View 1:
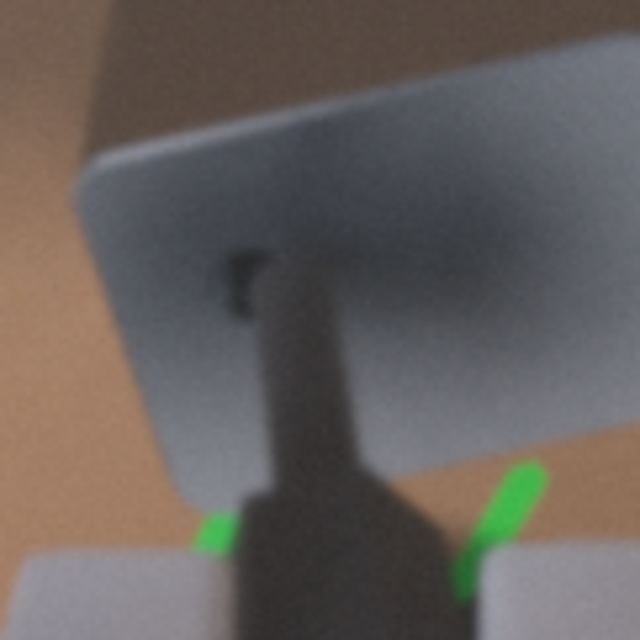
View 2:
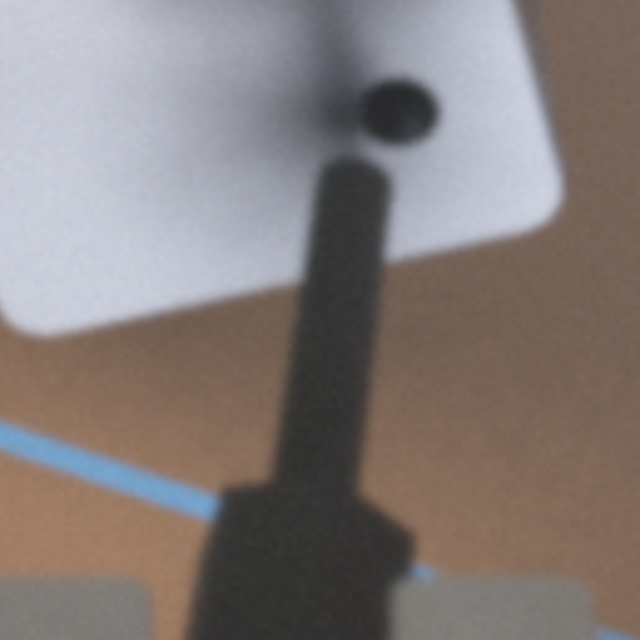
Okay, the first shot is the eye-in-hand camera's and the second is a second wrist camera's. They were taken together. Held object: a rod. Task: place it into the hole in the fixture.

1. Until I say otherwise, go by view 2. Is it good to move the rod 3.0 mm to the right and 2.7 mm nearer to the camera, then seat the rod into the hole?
Not yet. Tilt the rod's rear end 6° to the right and 7° nearer to the camera, pivoting on its tip. Then make that move, and guide it straight in.
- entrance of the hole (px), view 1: (249, 286)
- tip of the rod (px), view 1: (292, 289)
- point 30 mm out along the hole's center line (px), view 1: (224, 608)
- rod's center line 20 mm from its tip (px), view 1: (315, 461)
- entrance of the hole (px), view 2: (398, 112)
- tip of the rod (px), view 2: (354, 185)
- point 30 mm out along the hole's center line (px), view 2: (409, 409)
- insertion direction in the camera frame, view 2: [0.00, -0.42, 0.91]
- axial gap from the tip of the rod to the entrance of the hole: 4.4 mm
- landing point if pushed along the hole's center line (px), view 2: (354, 147)
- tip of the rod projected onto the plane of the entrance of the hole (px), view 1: (295, 249)
